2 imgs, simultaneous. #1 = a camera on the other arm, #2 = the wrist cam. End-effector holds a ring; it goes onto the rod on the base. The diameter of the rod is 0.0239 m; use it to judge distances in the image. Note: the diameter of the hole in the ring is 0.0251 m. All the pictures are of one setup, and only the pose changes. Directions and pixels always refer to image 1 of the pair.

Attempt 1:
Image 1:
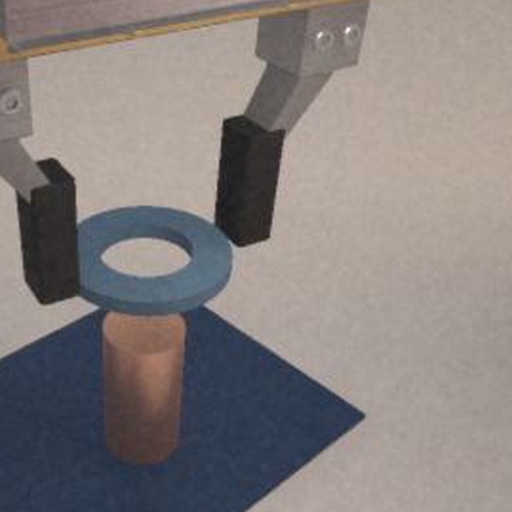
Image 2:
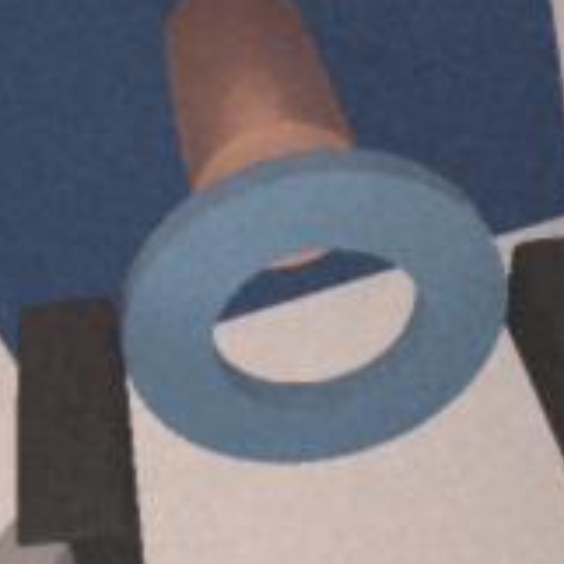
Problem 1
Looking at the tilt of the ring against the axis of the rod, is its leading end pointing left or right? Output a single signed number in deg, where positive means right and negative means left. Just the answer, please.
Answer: 0.0

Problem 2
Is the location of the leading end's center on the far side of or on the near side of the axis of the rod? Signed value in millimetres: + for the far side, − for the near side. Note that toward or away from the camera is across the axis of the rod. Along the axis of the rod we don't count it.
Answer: 0.0

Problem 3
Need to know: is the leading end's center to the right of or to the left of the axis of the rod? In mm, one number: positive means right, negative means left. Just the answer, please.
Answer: 0.0

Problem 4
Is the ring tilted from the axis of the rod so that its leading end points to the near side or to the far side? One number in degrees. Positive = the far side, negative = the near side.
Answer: 0.0

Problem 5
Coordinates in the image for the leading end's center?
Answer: (145, 263)

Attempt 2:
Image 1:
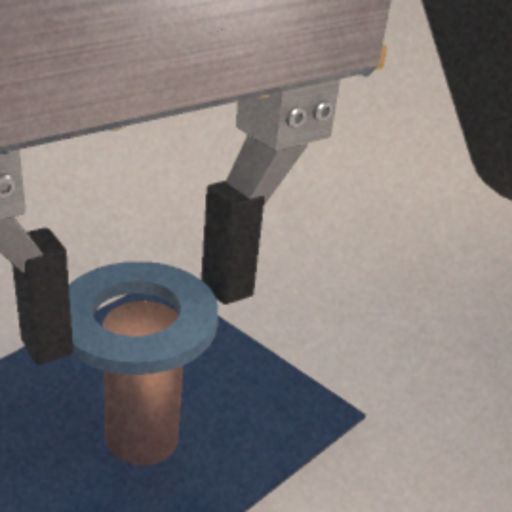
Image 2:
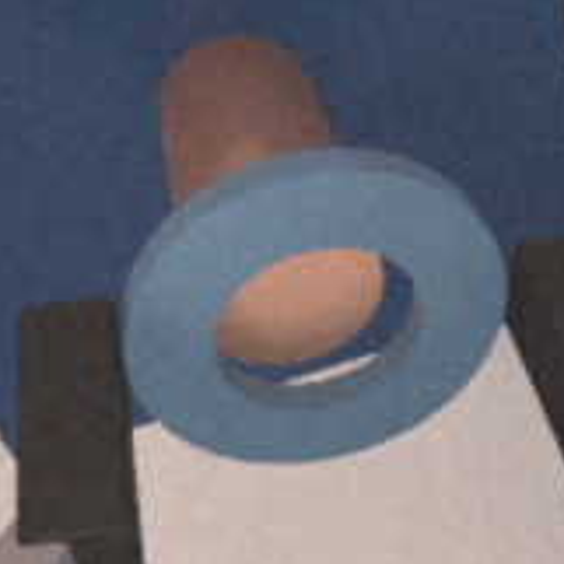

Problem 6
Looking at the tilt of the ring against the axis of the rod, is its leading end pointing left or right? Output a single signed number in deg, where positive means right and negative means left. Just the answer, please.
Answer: 1.8

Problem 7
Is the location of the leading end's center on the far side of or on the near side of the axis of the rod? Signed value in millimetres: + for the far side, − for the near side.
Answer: -1.0

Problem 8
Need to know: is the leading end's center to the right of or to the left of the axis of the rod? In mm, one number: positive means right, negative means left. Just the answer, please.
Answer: -2.3

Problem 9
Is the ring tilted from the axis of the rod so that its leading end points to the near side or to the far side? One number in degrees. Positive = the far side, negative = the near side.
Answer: -0.7

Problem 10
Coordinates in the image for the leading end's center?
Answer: (136, 319)
